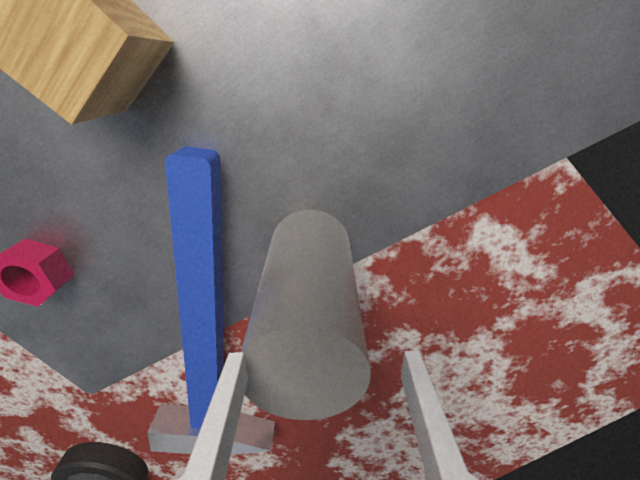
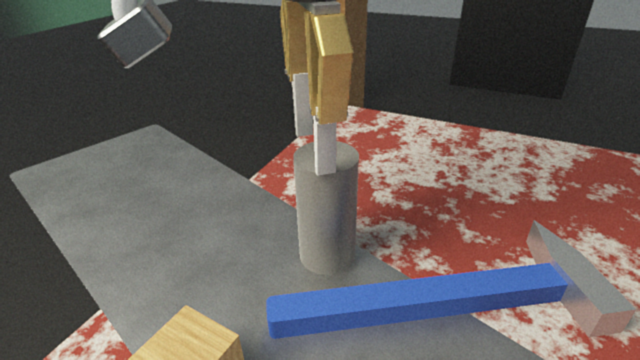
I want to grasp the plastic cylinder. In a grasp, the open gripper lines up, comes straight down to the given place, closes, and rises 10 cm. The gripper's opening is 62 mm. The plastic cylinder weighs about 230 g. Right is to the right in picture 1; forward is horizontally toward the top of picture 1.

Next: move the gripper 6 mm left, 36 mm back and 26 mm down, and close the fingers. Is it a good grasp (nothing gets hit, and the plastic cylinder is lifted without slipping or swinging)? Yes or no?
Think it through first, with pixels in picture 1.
Open fingertips: [250, 374] and [371, 373]
Their height above the table: 86 mm
Way in: clear.
The fingers overlap it by 25 mm from their tips.
They meet a corner or a slope.
That's too steep for friction to hold.
Answer: No

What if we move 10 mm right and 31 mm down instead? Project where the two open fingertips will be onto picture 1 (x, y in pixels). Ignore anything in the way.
[280, 314] and [410, 313]

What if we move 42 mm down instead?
[262, 299] and [384, 297]

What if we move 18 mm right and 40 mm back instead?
[294, 429] and [431, 427]

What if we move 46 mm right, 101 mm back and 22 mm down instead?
[347, 456] and [452, 455]

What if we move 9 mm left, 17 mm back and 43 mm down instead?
[248, 324] and [364, 323]

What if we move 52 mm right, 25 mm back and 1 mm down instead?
[372, 404] and [515, 403]

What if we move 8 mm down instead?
[249, 351] and [398, 349]

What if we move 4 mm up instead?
[243, 375] and [405, 373]
